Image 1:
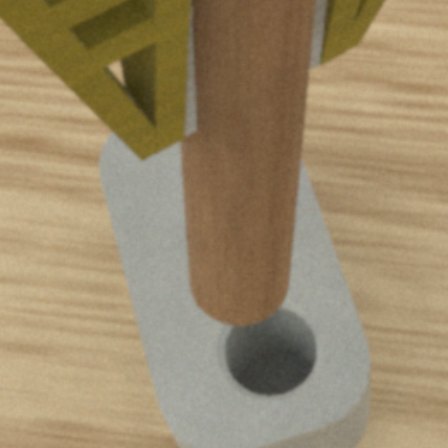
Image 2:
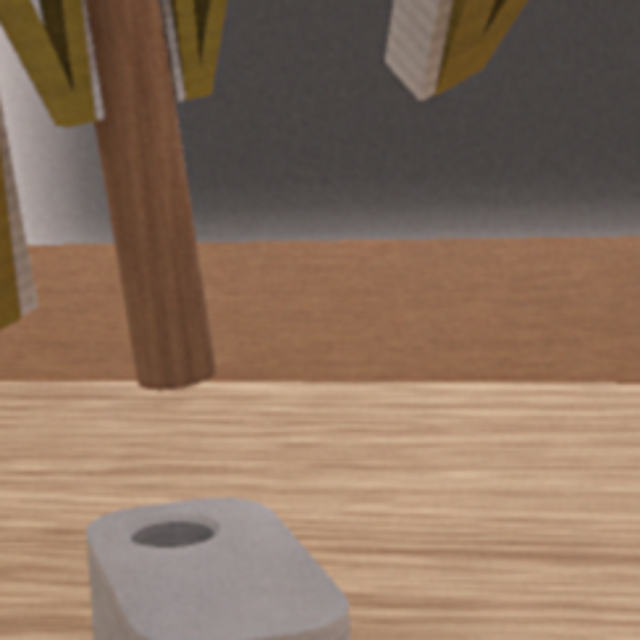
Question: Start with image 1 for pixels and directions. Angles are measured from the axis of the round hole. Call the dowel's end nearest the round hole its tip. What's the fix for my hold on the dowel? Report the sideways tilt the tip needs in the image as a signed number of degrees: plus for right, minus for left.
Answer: 6°

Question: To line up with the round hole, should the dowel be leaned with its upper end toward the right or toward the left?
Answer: Its upper end should be leaned toward the left.

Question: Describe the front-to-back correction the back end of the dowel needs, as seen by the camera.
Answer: Leaning toward the camera

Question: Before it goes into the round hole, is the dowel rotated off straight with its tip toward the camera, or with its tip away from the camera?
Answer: It's rotated with its tip toward the camera.

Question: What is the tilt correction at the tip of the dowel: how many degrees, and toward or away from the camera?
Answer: 2° away from the camera

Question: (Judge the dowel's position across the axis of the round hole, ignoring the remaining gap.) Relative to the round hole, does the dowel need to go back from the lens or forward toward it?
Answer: Forward toward the lens, 0.9 mm.

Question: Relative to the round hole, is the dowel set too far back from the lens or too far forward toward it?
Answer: Too far back from the lens, 0.9 mm.

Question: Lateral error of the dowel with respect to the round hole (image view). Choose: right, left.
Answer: Left

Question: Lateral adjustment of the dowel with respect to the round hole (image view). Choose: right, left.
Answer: Right

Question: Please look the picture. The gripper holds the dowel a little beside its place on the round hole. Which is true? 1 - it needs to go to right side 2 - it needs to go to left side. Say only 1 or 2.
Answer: 1
